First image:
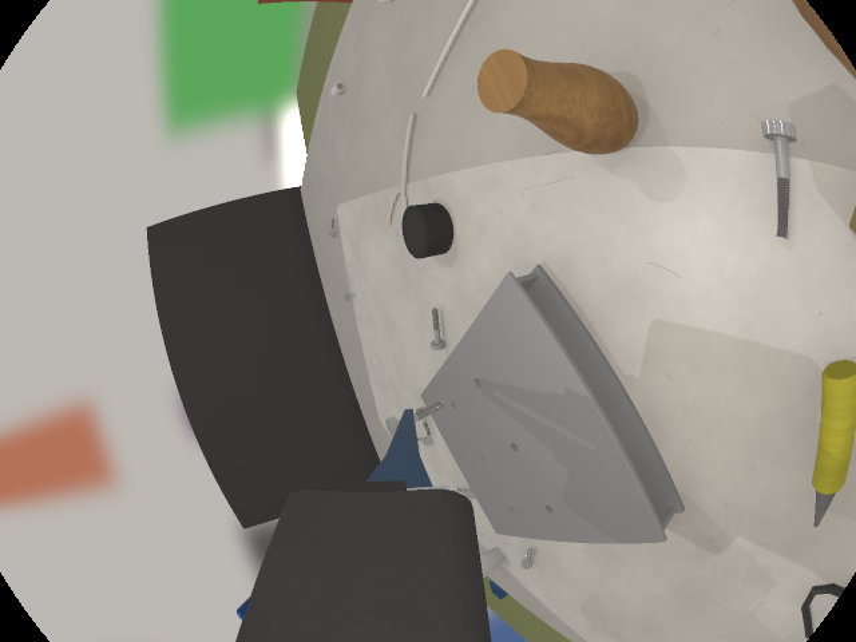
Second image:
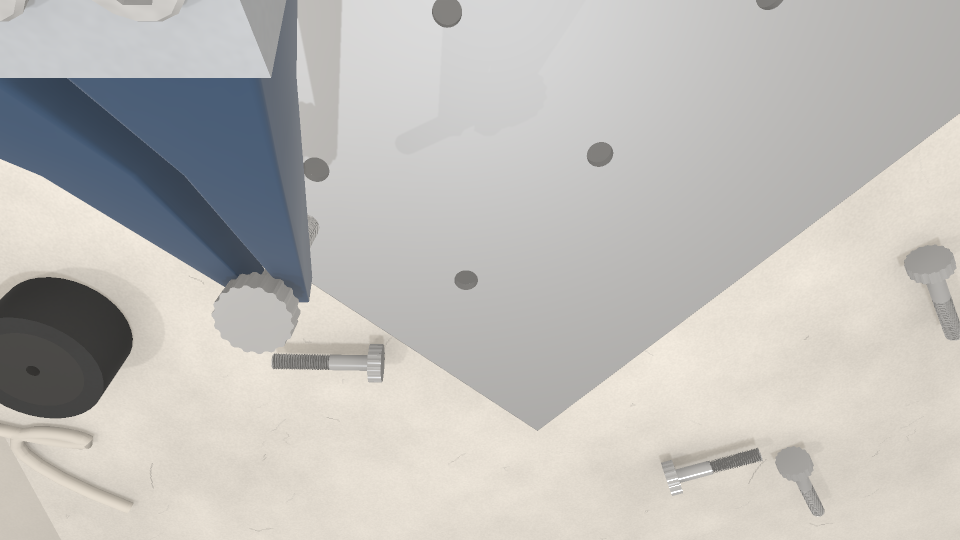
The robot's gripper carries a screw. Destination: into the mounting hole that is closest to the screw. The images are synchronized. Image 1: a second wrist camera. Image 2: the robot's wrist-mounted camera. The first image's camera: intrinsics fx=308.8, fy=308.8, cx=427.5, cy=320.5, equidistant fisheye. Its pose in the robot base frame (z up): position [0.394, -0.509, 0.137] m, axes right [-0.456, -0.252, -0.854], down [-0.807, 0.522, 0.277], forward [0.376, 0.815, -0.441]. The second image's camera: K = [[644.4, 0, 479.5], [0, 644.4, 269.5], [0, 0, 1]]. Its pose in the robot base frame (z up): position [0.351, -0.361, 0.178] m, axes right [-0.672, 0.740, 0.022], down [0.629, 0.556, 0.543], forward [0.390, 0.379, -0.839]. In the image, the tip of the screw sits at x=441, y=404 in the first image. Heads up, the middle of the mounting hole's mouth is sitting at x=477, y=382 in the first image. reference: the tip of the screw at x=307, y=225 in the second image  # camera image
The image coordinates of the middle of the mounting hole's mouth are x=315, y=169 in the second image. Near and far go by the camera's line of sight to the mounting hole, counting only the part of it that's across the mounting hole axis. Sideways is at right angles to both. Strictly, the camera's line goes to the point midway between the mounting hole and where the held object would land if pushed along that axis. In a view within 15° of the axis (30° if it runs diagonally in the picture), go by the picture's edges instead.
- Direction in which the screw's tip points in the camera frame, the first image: [0.81, -0.28, 0.51]
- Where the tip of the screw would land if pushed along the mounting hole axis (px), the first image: x=477, y=387
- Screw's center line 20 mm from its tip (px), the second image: x=278, y=275
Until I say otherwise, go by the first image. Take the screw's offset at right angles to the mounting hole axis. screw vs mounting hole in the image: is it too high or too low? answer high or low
low
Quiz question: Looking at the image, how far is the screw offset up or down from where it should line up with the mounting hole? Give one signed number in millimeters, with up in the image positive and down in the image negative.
-2.6 mm
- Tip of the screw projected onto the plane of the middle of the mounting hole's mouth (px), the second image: x=330, y=169
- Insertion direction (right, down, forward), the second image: [-0.02, -0.54, 0.84]
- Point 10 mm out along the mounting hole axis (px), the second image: x=307, y=188
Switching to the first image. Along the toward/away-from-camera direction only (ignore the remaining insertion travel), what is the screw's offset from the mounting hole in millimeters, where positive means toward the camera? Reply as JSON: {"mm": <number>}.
{"mm": -2.1}
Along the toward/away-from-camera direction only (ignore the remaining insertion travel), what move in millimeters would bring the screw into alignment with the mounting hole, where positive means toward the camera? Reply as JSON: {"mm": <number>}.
{"mm": 2.1}
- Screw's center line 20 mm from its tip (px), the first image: x=412, y=418
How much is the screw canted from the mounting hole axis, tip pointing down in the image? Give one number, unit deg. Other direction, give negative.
-2
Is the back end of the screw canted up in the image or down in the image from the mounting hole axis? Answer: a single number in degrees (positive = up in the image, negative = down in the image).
-2
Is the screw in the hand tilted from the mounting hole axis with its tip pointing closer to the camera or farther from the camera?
Farther
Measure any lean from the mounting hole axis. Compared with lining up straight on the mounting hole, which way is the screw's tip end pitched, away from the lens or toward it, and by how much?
Away from the lens, 4°
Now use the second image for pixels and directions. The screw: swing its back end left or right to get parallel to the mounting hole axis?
Right
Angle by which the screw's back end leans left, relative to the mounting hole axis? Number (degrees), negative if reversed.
3
